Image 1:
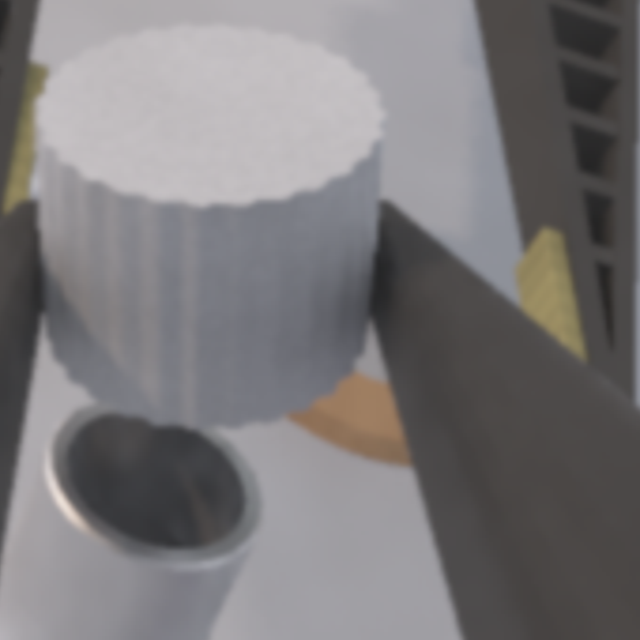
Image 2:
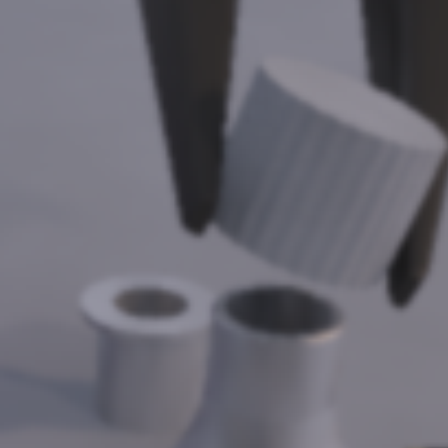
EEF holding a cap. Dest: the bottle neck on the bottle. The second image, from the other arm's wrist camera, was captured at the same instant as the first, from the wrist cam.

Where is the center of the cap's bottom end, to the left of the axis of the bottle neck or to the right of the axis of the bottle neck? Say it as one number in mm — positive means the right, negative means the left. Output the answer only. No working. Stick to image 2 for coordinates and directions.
1
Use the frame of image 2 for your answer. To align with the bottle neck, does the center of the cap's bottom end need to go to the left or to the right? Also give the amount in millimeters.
left, 1 mm
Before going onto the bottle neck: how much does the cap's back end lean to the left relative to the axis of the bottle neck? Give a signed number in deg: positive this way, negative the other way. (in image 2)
-17.4
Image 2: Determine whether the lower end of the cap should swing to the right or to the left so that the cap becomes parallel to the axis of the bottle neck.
right
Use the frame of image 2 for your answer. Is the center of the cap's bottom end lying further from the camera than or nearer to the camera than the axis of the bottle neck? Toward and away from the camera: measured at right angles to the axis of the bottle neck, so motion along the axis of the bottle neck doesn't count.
nearer
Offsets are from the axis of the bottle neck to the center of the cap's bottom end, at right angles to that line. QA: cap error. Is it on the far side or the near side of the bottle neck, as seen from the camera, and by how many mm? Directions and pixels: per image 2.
Near side, 4 mm
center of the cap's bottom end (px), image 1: (206, 321)
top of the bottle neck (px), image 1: (156, 477)
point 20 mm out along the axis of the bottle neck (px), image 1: (247, 263)
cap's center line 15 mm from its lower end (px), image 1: (209, 140)
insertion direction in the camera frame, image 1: [-0.30, 0.80, 0.53]
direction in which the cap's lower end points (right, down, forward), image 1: [0.00, 0.84, 0.54]
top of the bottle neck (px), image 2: (279, 310)
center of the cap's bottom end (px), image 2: (292, 237)
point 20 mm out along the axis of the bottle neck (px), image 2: (296, 152)
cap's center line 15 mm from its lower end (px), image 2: (345, 121)
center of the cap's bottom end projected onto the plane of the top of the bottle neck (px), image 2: (282, 326)
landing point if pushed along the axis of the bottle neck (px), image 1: (158, 435)
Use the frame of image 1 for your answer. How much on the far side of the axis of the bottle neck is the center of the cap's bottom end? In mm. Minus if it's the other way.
4
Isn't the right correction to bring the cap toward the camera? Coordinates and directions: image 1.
Yes
